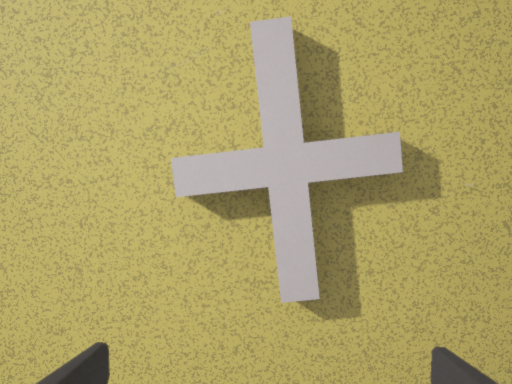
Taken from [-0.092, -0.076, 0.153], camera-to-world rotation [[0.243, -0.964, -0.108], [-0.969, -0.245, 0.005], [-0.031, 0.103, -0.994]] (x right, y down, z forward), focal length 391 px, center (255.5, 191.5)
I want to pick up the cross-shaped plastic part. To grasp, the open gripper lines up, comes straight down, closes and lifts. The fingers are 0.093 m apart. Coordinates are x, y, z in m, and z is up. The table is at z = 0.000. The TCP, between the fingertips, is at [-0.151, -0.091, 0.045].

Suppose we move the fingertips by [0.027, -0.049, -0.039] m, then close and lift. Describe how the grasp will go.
A finger hits the cross-shaped plastic part on the way in.
